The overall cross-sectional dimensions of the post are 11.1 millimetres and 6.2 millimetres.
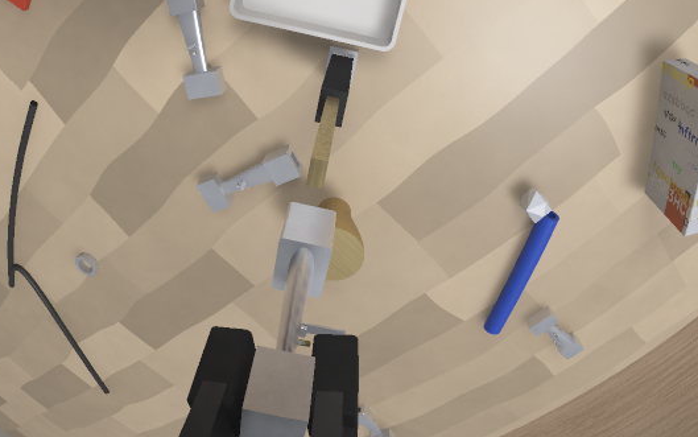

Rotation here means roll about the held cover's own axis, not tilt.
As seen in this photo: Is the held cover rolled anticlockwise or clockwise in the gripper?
clockwise
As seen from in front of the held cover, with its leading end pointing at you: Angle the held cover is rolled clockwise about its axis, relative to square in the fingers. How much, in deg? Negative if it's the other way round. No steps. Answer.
-13.2
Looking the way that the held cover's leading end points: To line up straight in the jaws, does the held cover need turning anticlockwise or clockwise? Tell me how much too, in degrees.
anticlockwise, 13.2 deg
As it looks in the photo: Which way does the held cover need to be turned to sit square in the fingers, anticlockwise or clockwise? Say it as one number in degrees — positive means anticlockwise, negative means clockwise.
13.2
